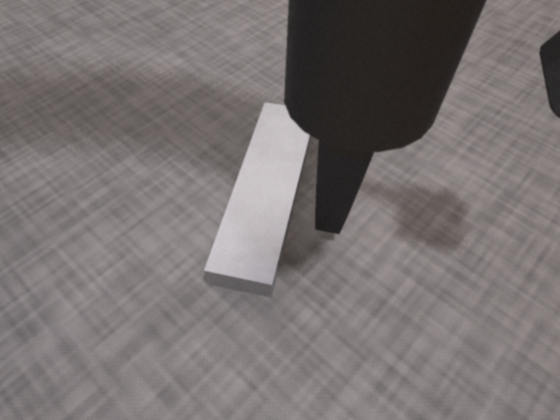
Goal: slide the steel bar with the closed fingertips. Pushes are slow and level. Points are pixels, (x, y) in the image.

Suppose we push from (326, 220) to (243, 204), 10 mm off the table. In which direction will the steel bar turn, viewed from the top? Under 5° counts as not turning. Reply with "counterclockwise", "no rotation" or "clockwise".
clockwise
